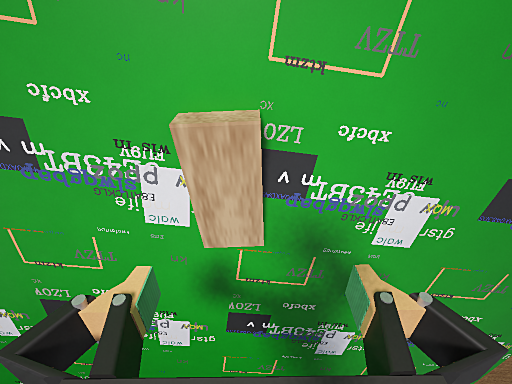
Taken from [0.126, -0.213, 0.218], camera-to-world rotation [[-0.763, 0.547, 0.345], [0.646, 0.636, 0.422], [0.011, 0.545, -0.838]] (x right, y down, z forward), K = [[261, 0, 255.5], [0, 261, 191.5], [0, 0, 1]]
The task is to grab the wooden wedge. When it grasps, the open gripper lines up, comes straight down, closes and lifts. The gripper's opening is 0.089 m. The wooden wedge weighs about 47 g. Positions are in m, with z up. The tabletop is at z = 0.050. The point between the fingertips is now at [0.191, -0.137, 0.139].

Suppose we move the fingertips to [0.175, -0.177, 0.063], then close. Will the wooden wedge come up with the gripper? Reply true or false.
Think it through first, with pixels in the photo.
Open fingertips: [158, 135] and [302, 135]
Their height above the table: 0.013 m
Way in: clear.
The fingers overlap it by 0.009 m from their tips.
Width at the pads: 0.052 m
Once gripped, the pads press on it head-on.
Weight: about 47 g
Center of mass: [224, 176], 0.033 m horizontally from the middle of where it's gripped
The pads can hold that.
Answer: true
